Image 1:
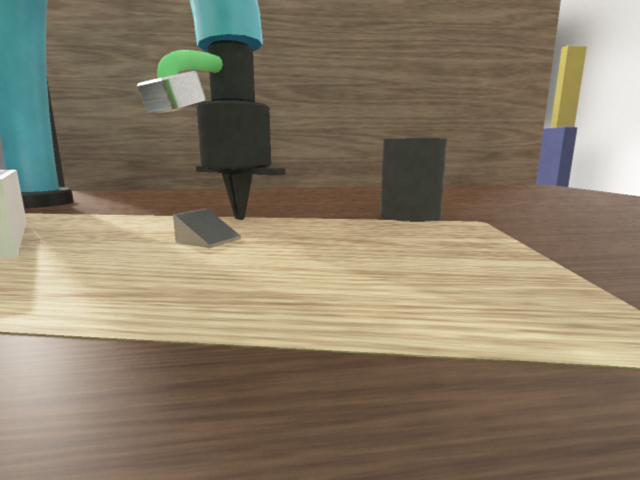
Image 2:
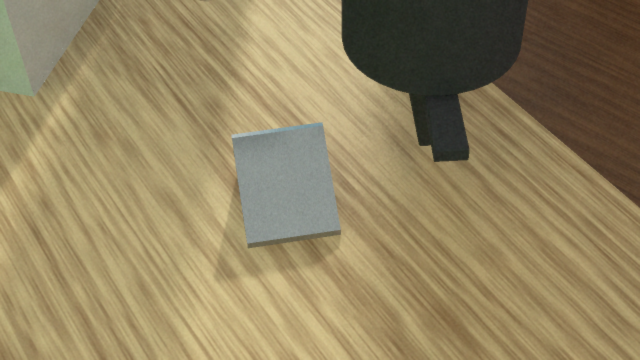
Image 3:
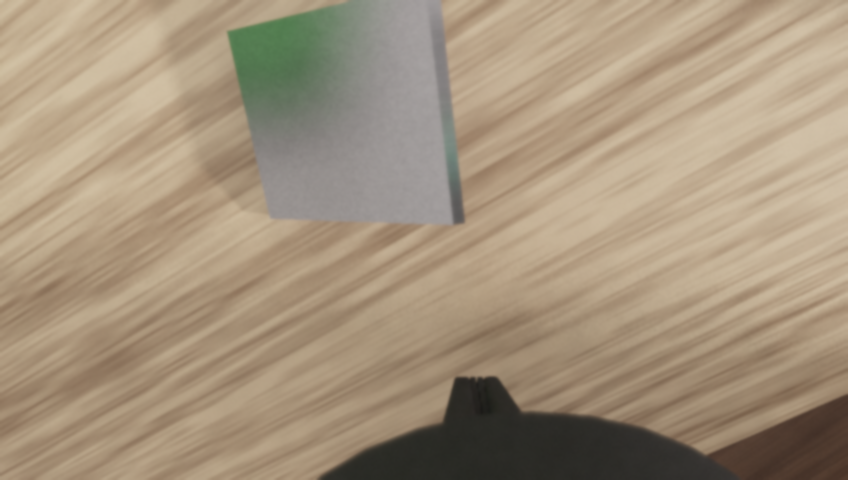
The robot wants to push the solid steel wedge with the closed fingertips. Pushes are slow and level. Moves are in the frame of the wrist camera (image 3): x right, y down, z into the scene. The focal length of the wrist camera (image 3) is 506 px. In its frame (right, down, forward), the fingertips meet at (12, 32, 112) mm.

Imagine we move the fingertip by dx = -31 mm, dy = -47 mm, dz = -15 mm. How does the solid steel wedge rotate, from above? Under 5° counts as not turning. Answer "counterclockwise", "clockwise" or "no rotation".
clockwise

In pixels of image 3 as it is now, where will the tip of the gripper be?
(320, 164)

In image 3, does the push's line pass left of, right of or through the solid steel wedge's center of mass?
Left of it
